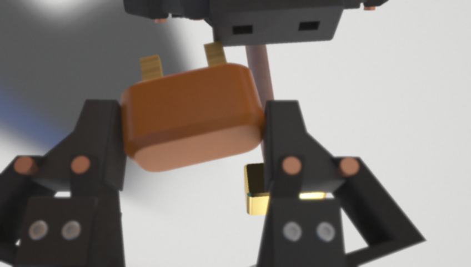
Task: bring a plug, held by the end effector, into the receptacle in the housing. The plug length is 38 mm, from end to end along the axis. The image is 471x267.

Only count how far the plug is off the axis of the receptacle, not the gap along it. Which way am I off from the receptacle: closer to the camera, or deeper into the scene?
Deeper into the scene.
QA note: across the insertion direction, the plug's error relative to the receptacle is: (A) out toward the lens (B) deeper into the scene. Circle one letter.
B
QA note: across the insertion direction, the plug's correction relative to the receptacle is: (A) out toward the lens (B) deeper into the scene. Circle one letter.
A
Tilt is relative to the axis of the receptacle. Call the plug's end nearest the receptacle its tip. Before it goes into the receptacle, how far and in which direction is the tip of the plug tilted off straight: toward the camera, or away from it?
3.9° away from the camera
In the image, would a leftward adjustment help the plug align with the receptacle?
No
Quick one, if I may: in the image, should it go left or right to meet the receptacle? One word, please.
right
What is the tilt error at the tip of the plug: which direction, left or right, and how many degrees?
Left, 8.3°
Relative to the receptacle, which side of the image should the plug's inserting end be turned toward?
Right
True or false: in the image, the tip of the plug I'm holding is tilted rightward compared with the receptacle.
False
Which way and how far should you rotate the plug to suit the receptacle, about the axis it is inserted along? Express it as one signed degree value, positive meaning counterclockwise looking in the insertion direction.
-3.5°
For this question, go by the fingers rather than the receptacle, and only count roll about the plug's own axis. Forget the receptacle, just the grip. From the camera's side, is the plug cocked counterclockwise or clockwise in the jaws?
counterclockwise
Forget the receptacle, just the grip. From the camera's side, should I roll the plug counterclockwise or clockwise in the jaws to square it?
clockwise
